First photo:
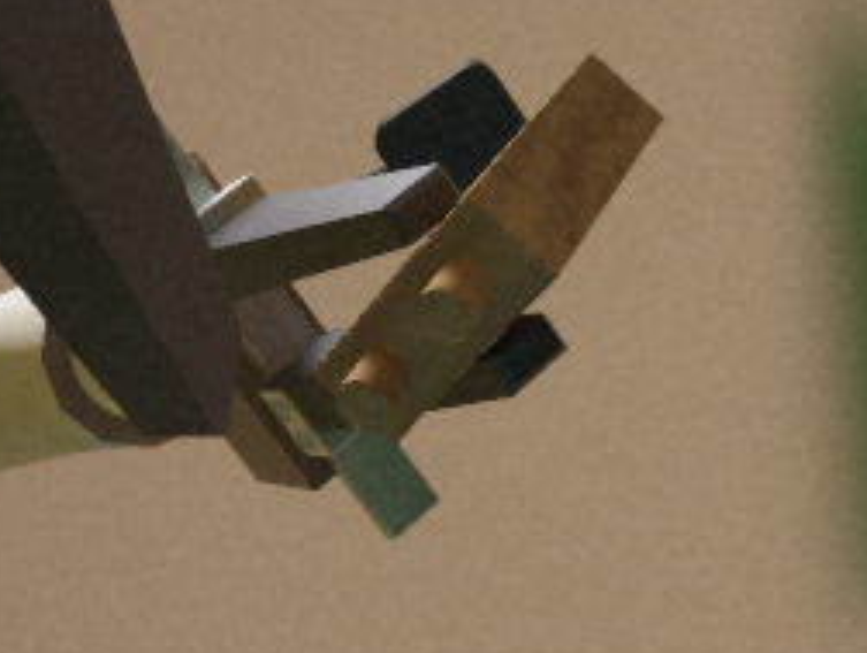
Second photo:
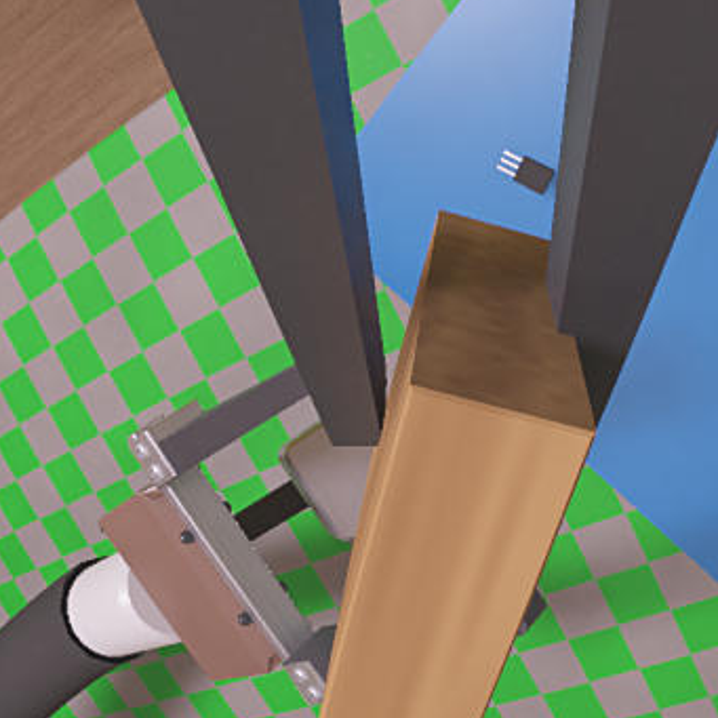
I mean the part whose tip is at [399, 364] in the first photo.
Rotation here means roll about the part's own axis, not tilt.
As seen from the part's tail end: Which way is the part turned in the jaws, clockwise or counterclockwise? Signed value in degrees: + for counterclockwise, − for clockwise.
-16
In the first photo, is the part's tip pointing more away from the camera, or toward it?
toward
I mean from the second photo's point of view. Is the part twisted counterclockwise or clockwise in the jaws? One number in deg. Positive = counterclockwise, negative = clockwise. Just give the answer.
-16
